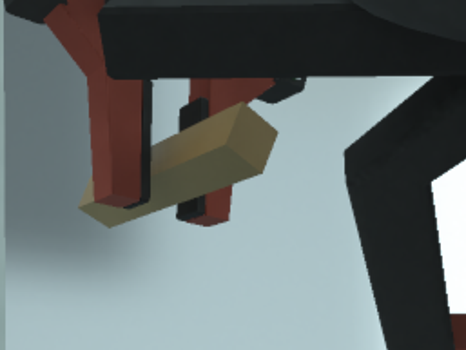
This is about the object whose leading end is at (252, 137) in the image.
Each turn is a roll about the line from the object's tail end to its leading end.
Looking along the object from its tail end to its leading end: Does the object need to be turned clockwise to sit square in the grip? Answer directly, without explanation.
Yes
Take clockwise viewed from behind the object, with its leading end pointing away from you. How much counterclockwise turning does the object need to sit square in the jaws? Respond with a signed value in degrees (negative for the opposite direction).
-22
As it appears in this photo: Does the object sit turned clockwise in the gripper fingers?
Yes
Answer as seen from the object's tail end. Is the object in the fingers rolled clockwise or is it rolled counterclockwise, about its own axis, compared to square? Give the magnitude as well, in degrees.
22° counterclockwise
